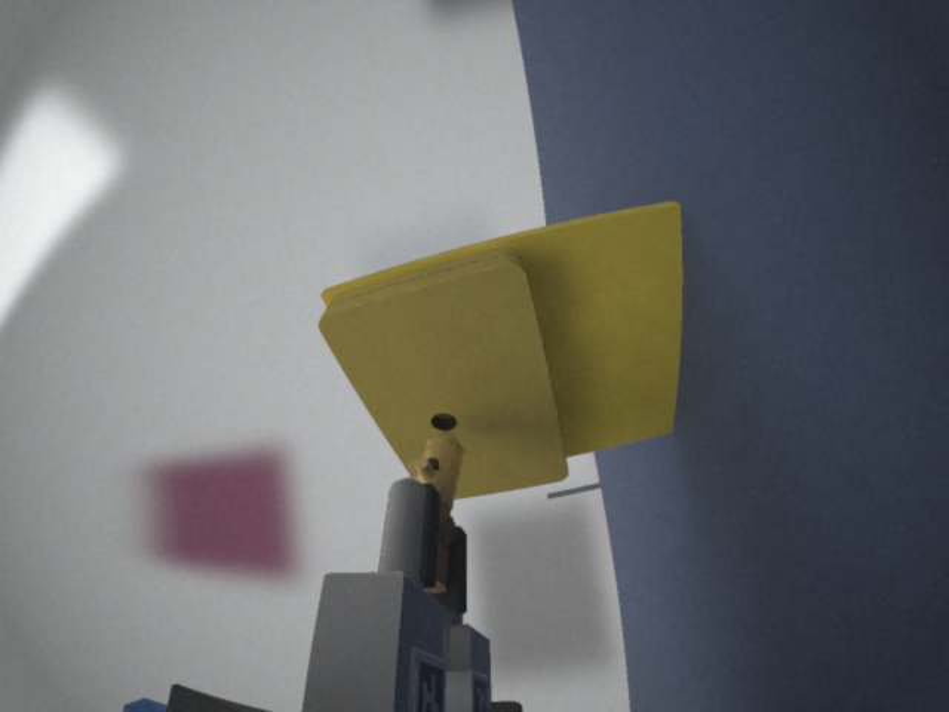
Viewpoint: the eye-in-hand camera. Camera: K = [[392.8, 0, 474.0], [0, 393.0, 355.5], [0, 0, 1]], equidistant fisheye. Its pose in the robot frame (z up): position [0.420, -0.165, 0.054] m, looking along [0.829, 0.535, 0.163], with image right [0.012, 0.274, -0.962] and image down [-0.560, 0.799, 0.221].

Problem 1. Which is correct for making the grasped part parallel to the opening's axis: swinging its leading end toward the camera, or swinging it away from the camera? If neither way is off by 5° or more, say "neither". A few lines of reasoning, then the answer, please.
If it were straight, the grasped part would be seen about 49° from end-on
It's seen about 52° from end-on
Its back end leans 52 - 49 = 3° away from the camera, so its leading end points toward the camera
Answer: neither

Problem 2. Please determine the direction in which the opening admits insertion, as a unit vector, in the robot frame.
[1.00, -0.06, 0.00]

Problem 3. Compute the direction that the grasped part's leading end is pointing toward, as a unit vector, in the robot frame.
[0.99, -0.05, -0.16]

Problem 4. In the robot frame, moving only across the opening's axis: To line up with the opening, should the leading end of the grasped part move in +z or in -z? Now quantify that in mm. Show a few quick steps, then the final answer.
Move right ≈ -2.1 mm, along [0.02, 0.36, -0.93]
Move away from the camera ≈ 1.4 mm, along [0.05, 0.93, 0.36]
z: -2.1 × -0.93 + 1.4 × 0.36 = 2.5 mm
Answer: +z, 2.5 mm

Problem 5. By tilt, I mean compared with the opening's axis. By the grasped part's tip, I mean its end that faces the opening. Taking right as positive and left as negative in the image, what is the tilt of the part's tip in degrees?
9°

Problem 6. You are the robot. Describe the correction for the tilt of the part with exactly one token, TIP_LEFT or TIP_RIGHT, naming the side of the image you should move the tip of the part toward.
TIP_LEFT
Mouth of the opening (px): [444, 422]
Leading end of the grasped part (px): [449, 433]
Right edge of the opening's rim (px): [457, 423]
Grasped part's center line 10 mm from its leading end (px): [443, 457]
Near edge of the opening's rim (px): [444, 413]
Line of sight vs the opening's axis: 47°
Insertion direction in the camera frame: [0.00, -0.60, 0.80]
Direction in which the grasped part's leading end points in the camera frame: [0.15, -0.63, 0.76]
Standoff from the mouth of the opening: 6.6 mm
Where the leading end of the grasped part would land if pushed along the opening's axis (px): [450, 420]
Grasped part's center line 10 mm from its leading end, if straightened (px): [448, 456]
